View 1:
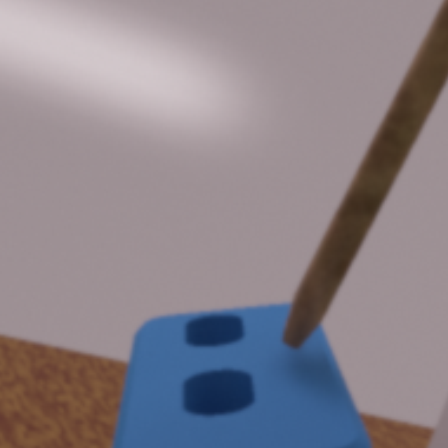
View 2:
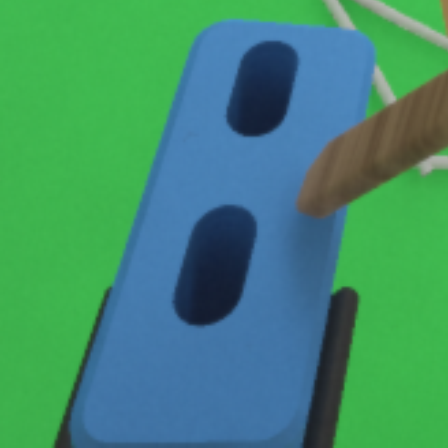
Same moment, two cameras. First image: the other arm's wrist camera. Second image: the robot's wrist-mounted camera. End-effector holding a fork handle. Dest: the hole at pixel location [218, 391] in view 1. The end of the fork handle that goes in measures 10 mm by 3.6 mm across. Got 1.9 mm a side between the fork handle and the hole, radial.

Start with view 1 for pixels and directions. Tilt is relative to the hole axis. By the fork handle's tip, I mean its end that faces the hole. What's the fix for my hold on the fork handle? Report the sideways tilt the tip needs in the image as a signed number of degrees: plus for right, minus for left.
31°
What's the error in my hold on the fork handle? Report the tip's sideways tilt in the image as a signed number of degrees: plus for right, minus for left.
-31°
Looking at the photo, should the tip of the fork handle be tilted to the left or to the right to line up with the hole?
To the right.
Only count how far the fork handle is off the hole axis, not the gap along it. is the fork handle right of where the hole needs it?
yes
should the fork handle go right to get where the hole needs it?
no
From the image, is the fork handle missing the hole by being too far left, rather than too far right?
No
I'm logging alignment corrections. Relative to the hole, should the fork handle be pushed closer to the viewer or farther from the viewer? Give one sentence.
It should be pushed closer to the viewer.
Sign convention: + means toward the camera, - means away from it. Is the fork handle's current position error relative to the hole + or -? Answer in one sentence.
The error is -.
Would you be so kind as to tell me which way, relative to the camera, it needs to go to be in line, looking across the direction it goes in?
Toward the camera
